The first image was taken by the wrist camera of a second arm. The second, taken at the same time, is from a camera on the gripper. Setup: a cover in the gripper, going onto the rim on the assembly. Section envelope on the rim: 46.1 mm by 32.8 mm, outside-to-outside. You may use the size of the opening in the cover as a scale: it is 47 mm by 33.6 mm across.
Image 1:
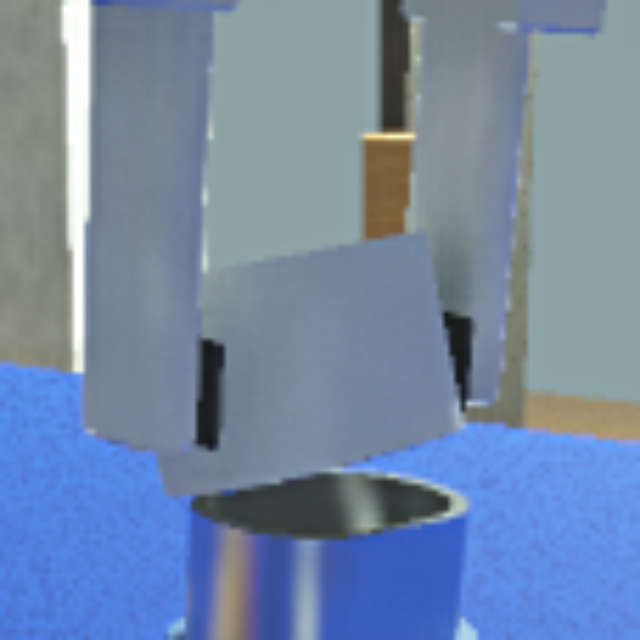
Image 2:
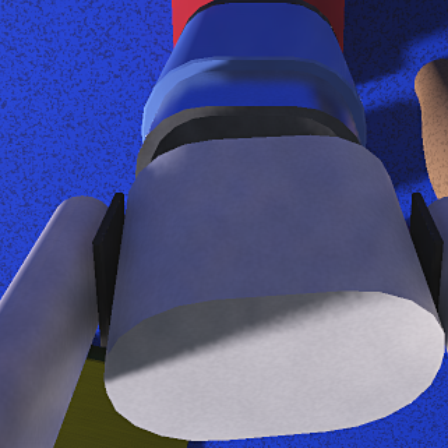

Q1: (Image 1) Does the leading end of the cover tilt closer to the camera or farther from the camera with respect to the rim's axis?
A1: Closer
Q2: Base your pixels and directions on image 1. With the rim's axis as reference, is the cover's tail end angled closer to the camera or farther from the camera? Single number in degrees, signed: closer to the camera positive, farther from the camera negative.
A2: -9
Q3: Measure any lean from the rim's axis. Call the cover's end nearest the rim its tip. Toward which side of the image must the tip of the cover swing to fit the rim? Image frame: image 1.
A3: Left
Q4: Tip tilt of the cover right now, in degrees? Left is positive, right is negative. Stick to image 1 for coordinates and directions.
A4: -15°
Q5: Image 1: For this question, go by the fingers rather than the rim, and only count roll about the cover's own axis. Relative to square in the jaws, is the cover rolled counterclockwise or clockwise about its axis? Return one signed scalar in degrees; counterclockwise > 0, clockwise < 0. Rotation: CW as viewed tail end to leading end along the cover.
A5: -1
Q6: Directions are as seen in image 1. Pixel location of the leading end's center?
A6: [317, 461]
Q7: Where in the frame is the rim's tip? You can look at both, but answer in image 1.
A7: [332, 502]
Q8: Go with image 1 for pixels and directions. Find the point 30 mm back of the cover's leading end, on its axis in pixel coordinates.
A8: [276, 269]
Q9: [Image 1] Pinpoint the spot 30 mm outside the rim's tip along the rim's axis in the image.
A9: [344, 311]
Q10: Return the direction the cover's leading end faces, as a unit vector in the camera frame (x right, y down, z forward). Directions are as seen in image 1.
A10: [0.20, 0.97, 0.15]
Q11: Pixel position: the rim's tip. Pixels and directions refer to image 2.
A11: [251, 183]
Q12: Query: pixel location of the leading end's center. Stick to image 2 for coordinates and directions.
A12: [261, 209]
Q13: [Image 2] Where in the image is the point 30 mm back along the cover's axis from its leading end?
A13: [276, 364]
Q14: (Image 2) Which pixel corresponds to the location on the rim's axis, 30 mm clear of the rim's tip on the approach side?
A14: [246, 280]
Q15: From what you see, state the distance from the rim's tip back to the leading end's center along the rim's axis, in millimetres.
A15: 6.4 mm
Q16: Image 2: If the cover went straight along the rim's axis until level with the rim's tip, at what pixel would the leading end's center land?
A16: [261, 192]
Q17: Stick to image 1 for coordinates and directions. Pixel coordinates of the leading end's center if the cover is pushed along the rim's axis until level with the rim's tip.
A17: [314, 500]
